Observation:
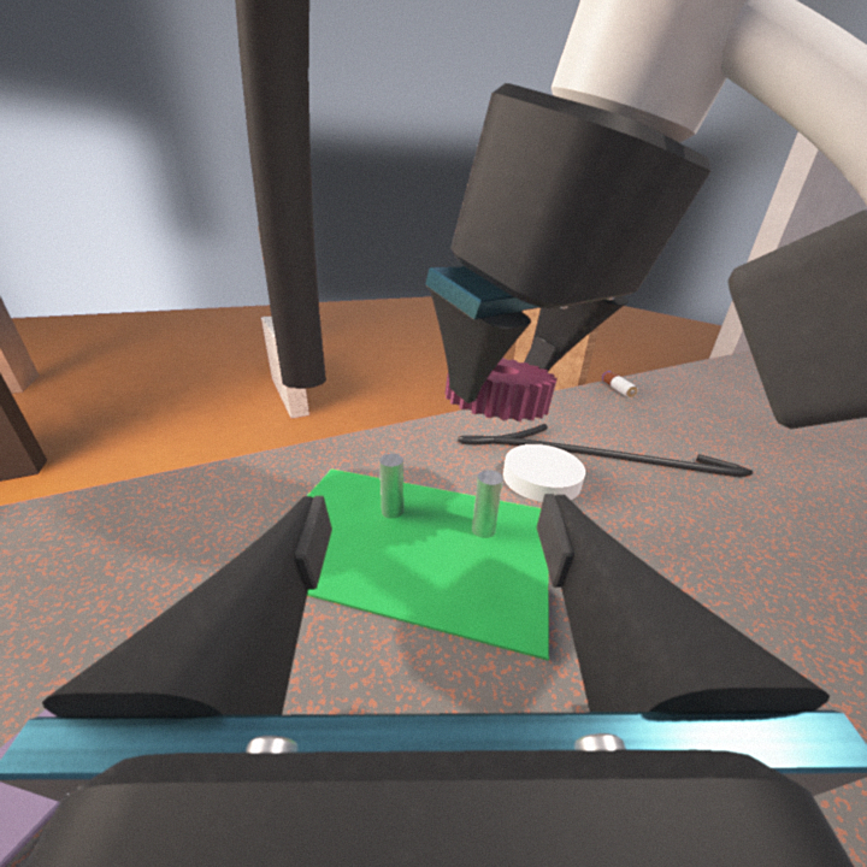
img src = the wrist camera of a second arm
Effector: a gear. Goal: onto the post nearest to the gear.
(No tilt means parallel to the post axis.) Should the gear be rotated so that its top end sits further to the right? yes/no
no
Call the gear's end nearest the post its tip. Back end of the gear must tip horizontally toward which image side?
Left
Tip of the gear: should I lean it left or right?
Right.
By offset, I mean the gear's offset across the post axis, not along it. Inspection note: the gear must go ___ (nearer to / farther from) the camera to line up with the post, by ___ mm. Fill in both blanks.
Farther from, 3.4 mm
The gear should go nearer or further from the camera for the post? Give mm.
Further, 3.4 mm.
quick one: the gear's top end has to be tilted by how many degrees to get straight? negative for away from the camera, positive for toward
+4°
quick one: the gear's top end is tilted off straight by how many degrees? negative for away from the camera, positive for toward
-4°
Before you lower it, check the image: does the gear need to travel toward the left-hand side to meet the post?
No
